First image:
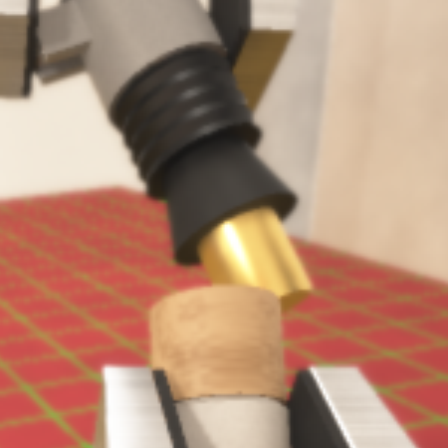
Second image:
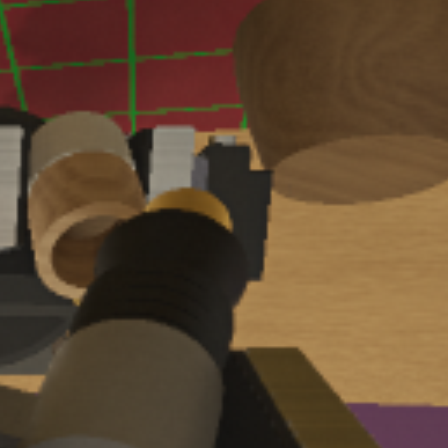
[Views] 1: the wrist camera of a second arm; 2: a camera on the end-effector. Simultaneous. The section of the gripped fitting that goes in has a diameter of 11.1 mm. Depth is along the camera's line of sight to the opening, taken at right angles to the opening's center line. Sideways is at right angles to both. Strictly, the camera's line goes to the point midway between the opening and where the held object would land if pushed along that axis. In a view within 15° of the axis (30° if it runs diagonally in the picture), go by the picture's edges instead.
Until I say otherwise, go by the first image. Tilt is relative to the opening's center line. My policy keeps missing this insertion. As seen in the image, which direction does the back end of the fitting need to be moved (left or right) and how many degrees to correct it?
Right, 20 degrees

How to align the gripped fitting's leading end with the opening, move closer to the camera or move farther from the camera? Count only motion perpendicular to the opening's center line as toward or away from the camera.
closer

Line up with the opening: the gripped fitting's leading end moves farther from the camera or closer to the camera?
closer

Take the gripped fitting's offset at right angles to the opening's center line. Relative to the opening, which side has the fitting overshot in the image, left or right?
Right

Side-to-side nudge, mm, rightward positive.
-7 mm

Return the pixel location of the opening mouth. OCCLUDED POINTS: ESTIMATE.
(213, 308)

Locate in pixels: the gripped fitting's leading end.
(272, 309)

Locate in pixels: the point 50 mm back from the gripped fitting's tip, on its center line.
(127, 8)

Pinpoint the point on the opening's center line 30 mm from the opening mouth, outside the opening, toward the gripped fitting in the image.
(200, 93)

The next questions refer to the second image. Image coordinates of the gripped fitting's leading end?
(184, 225)

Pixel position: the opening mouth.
(95, 253)

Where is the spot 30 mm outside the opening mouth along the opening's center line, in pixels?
(132, 404)

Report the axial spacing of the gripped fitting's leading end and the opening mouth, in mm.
2 mm

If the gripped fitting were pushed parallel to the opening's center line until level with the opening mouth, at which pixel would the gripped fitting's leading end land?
(181, 216)

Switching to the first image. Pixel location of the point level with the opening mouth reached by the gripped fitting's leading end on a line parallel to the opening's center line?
(273, 323)

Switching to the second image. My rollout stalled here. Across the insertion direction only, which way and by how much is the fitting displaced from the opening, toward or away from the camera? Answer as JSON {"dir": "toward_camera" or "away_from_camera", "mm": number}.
{"dir": "toward_camera", "mm": 1}

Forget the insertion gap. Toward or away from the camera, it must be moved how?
Away from the camera
